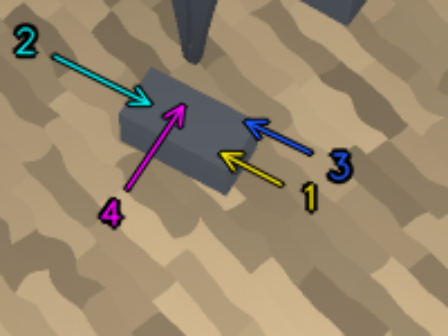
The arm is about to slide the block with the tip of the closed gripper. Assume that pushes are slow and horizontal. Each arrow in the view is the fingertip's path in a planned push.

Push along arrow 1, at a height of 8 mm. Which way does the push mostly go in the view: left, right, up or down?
left

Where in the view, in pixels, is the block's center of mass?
(188, 131)

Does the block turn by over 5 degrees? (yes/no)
no
